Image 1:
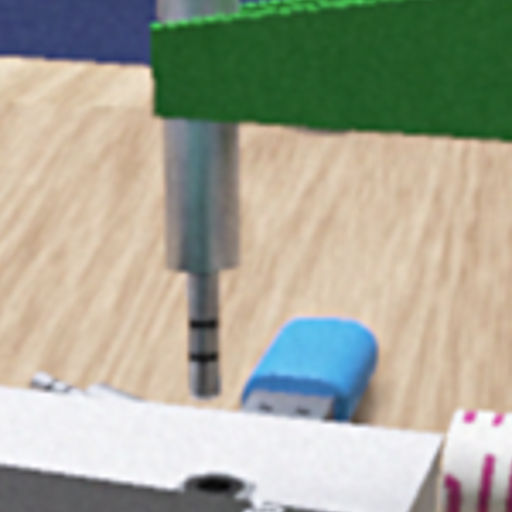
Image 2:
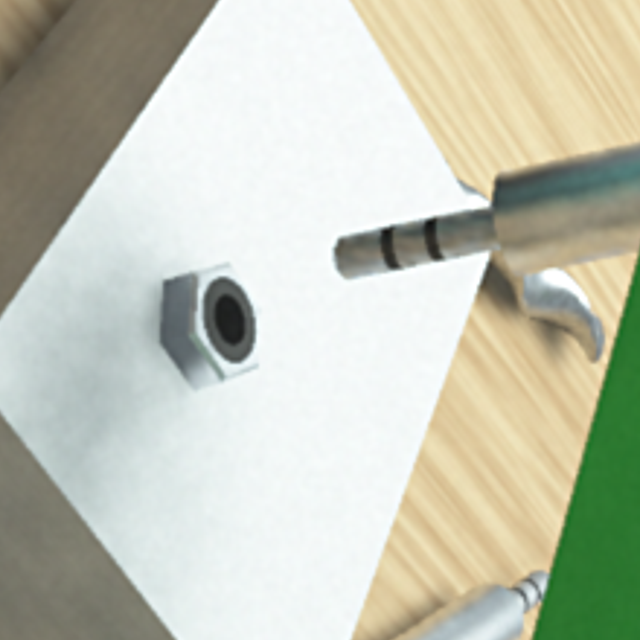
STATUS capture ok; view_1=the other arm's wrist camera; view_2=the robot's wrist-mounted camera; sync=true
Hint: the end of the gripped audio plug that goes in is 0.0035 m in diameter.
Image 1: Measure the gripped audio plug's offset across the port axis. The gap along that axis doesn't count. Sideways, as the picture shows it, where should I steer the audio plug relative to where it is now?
Further right
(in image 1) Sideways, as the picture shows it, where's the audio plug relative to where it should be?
Too far left
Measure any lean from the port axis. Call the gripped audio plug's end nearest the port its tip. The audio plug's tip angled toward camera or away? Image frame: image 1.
toward
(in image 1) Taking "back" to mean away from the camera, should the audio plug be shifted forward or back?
back
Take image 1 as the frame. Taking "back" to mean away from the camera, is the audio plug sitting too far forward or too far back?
too far forward
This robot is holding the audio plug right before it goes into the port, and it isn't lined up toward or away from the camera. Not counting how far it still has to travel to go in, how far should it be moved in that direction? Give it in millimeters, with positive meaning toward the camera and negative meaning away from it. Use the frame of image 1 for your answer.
-1.7 mm
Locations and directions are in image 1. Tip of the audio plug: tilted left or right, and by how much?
Right by 3°
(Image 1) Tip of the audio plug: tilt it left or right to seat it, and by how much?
Left by 3°
